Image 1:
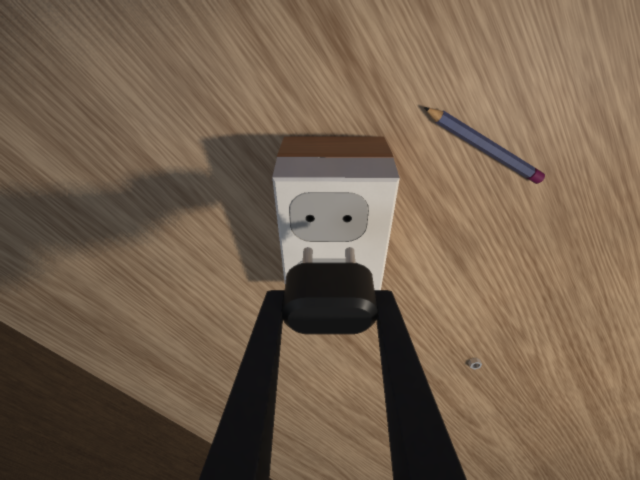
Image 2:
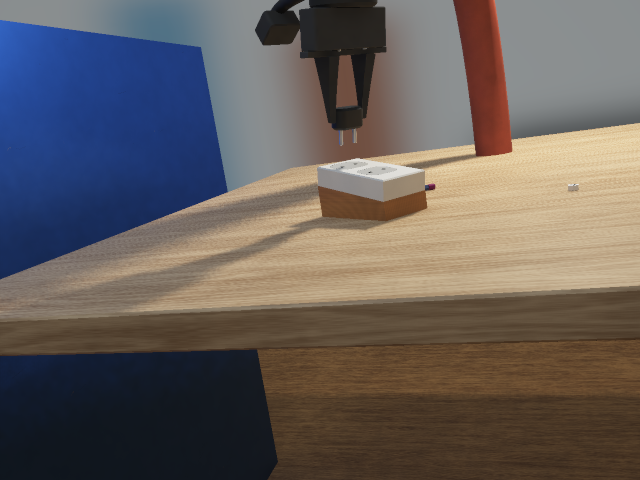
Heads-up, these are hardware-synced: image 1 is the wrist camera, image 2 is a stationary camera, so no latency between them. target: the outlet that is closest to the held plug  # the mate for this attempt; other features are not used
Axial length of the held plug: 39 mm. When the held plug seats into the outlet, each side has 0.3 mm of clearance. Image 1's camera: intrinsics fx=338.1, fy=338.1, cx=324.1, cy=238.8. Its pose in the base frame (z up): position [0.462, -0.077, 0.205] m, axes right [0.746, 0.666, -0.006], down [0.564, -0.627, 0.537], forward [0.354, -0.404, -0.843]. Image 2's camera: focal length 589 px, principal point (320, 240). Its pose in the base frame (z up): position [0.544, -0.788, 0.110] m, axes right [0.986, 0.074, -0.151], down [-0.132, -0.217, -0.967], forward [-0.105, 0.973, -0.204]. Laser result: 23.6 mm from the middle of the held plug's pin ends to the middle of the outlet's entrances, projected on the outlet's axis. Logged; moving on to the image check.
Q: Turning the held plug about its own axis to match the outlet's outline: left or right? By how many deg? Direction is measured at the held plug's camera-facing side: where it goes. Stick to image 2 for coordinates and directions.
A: 0 degrees
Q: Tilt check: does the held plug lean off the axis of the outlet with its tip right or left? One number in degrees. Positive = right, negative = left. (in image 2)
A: 0
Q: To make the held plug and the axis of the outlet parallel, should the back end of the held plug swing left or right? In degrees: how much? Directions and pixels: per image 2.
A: 0 degrees
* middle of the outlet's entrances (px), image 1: (328, 218)
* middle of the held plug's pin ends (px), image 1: (328, 249)
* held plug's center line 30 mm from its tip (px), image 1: (329, 302)
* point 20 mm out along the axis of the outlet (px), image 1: (328, 244)
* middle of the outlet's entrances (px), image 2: (349, 165)
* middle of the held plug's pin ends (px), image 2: (348, 143)
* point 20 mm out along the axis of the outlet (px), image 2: (348, 147)
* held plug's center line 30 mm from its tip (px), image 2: (346, 115)
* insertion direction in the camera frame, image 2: [0.06, 0.94, 0.32]
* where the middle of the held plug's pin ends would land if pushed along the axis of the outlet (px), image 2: (348, 165)
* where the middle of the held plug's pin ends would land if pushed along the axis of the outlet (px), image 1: (328, 218)
